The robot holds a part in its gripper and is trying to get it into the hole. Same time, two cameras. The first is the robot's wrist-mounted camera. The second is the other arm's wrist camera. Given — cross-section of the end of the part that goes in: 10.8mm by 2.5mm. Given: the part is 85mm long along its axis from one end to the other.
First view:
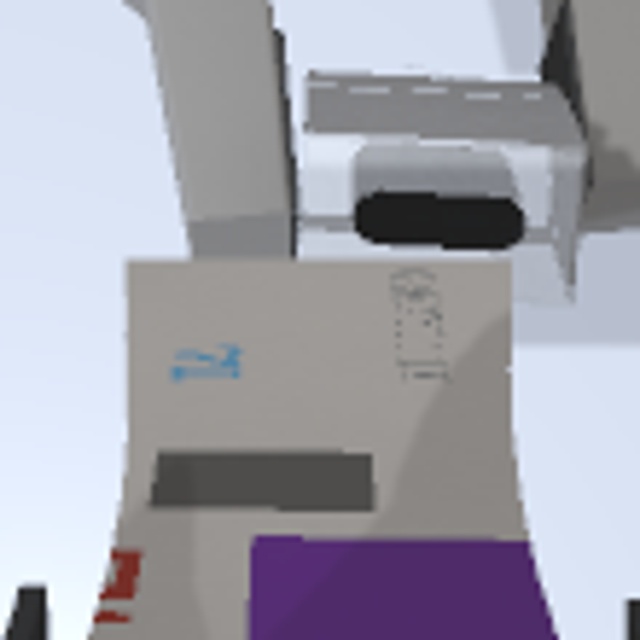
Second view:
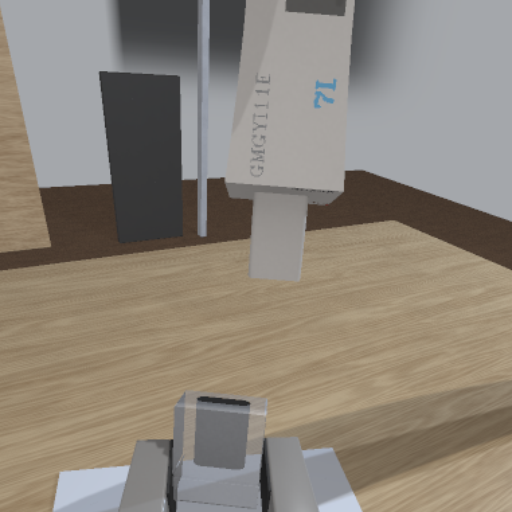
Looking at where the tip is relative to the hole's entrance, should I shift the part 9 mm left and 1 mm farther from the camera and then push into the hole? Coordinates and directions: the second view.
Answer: No. Roll the part 3° clockwise, as seen from its rear end. Then make that move, and slide it straight in.
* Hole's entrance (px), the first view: (439, 221)
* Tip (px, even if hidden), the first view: (314, 321)
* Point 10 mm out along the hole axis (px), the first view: (444, 257)
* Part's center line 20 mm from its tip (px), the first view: (315, 434)
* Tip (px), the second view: (273, 279)
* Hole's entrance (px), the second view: (223, 401)
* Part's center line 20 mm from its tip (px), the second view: (283, 171)
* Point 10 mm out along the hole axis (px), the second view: (226, 358)
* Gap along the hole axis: 27 mm
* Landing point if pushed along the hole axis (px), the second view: (261, 404)
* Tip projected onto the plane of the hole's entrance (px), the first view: (317, 212)
